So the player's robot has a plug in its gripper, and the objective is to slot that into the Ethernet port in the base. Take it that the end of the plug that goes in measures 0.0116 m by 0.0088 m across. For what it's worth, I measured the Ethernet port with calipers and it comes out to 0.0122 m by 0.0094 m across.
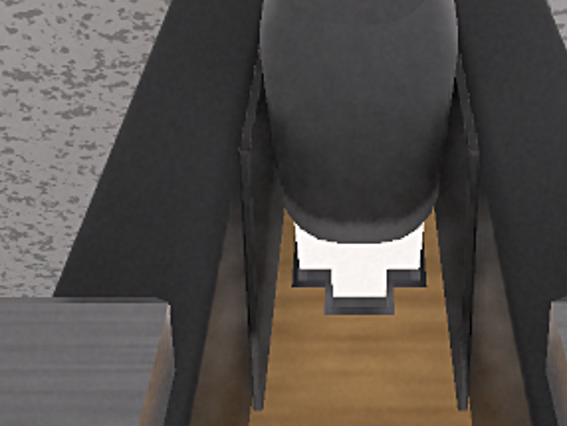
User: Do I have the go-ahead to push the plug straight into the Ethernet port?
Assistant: Yes. It's lined up and straight, so guide it straight in.

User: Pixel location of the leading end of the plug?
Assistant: [359, 231]

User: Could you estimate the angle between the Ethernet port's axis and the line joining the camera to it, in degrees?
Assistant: 21

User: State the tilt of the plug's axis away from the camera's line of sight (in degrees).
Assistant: 21

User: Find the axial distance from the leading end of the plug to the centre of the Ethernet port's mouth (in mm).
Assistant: 2.4

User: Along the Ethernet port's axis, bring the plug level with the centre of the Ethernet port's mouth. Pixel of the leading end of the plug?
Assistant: [359, 241]

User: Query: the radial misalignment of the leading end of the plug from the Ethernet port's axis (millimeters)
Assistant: 0.2
